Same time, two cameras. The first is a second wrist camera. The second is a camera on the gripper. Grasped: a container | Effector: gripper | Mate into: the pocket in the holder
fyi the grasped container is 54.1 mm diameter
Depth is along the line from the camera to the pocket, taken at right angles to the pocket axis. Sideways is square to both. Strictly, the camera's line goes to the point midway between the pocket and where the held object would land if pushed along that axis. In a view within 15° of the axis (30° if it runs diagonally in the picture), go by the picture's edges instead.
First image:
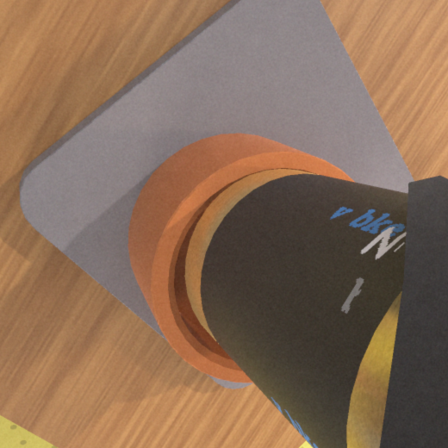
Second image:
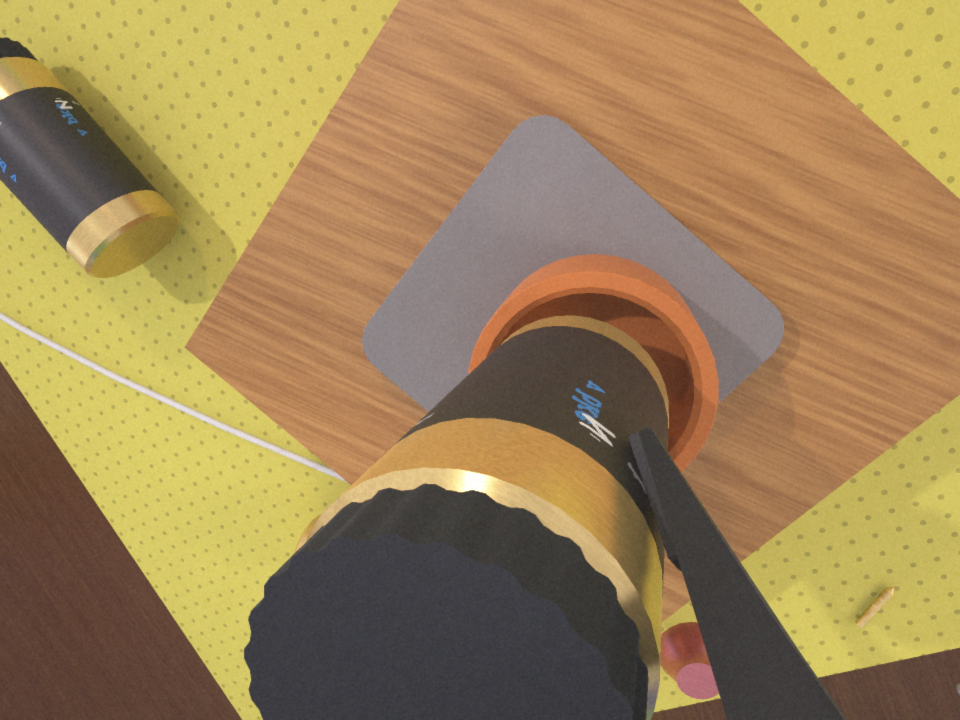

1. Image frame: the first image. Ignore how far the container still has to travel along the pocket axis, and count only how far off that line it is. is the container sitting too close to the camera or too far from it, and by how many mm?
too close to the camera, 4.5 mm
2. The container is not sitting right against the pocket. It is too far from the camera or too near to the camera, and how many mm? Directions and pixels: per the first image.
Too near to the camera, by 4.5 mm.
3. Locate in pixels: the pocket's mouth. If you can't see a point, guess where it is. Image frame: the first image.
(278, 276)
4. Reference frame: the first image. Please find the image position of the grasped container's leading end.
(277, 264)
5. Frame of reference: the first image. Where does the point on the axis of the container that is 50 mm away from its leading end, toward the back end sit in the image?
(379, 323)
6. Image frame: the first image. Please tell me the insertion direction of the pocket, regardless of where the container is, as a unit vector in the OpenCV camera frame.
[-0.48, -0.38, 0.79]
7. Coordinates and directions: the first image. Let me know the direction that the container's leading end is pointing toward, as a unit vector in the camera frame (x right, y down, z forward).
[-0.52, -0.29, 0.81]
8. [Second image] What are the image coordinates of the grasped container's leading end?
(571, 405)
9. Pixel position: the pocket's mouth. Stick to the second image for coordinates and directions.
(587, 395)
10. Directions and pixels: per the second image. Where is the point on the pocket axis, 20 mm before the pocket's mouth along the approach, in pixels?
(585, 421)
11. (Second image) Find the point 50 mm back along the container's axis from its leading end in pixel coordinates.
(534, 485)
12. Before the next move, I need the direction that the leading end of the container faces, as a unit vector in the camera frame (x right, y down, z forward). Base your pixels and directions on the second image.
[0.30, -0.27, 0.91]
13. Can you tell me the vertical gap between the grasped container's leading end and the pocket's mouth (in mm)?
2.6 mm
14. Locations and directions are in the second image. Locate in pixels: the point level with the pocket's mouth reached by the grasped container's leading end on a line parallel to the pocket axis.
(572, 402)
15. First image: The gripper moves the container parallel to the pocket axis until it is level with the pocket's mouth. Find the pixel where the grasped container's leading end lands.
(274, 261)
